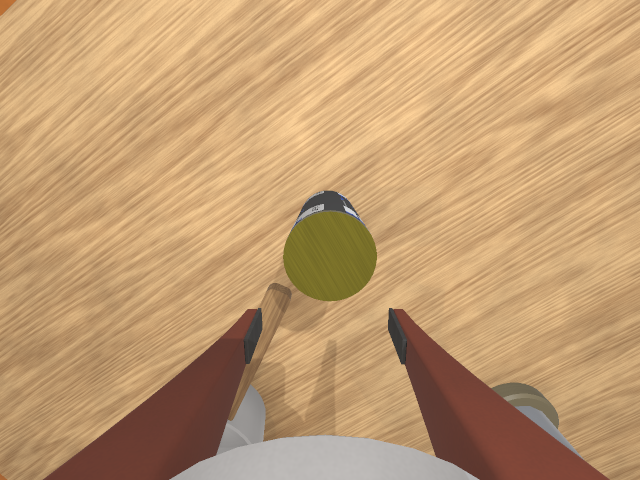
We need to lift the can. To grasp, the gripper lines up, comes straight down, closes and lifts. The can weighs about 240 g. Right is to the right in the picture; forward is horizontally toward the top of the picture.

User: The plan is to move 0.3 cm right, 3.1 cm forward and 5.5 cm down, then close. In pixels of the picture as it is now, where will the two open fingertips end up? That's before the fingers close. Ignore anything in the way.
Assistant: [280, 238] and [379, 237]

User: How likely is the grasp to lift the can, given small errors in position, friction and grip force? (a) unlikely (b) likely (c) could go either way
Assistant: b
